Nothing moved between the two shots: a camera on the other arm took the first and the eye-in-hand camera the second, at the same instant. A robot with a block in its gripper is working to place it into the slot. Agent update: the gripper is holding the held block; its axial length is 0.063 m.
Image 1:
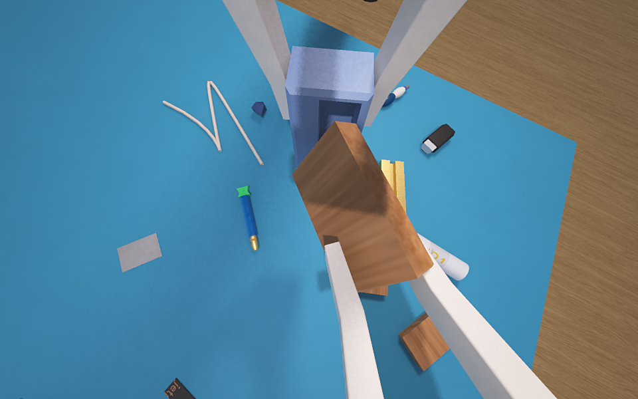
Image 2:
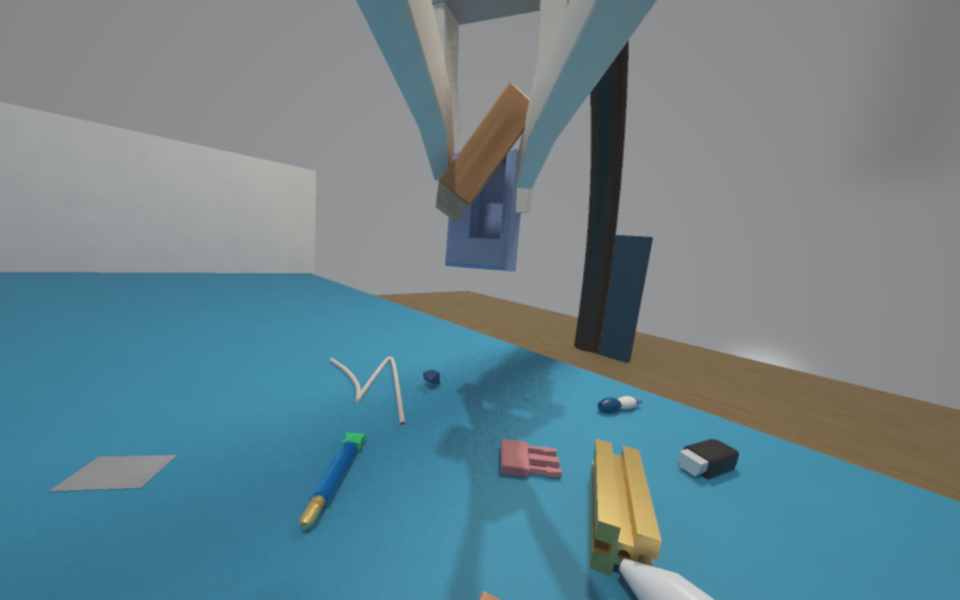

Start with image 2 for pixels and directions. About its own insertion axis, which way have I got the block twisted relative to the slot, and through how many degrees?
Clockwise, through 32 degrees.

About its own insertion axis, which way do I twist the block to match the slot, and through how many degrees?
Counterclockwise, through 32 degrees.

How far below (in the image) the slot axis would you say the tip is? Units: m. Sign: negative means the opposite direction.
-0.004

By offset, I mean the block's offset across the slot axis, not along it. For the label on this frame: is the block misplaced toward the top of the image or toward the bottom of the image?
Top

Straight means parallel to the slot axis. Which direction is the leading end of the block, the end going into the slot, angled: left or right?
left

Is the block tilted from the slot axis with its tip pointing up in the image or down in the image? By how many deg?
Up, 6 deg

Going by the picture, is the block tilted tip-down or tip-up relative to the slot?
tip-up

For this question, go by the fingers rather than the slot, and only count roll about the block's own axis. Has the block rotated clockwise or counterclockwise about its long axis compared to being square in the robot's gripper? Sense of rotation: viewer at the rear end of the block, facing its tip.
Clockwise

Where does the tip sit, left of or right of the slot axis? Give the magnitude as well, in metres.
Left, 0.006 m

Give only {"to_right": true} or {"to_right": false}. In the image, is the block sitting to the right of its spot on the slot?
{"to_right": false}
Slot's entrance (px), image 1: (335, 135)
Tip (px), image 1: (320, 150)
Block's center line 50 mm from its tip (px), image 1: (369, 252)
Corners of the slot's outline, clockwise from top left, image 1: (319, 99), (361, 103), (346, 160), (317, 157)
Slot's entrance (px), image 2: (487, 197)
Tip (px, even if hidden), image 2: (467, 183)
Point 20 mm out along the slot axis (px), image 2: (474, 186)
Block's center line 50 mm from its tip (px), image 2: (483, 155)
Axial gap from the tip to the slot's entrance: 0.012 m
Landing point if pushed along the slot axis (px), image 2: (475, 190)
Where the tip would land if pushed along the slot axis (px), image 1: (322, 129)
